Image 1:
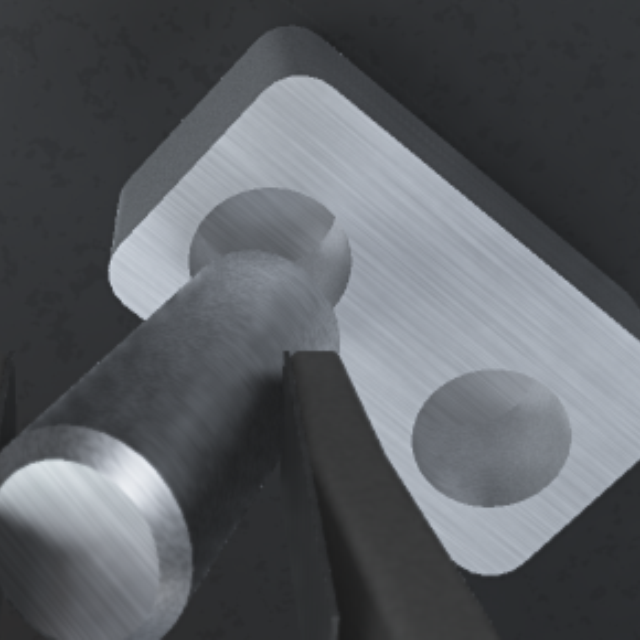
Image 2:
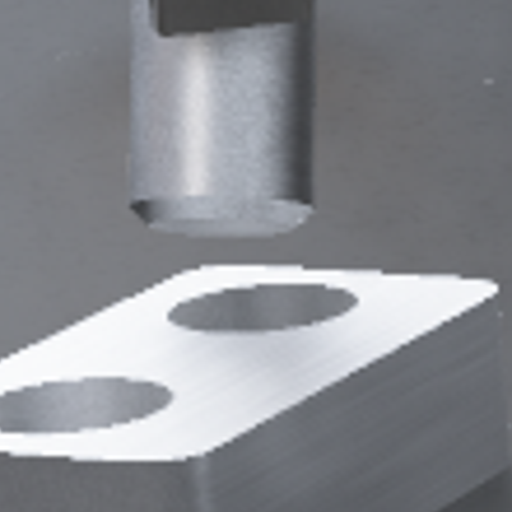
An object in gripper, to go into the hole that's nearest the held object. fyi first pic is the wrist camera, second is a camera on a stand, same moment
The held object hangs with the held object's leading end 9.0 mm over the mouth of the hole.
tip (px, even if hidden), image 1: (263, 325)
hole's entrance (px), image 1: (269, 262)
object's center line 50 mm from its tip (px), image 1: (85, 536)
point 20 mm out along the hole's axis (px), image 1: (278, 351)
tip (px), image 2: (221, 226)
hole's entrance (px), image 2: (262, 307)
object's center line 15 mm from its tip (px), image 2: (223, 86)
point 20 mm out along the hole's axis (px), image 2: (245, 124)
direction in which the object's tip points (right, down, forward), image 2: [0.00, 1.00, -0.09]
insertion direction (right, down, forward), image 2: [0.04, 0.96, 0.29]
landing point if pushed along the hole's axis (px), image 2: (229, 309)
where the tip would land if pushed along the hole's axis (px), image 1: (260, 287)

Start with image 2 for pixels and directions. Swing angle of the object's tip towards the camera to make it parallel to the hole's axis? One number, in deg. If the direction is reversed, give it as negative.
-20.9

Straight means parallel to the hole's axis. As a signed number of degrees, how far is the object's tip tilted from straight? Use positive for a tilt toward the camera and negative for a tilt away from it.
+20.9°

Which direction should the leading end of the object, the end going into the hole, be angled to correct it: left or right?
right

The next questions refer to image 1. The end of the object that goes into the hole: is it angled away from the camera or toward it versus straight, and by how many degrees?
Away from the camera, 11.6°

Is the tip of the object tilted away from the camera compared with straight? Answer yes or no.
yes
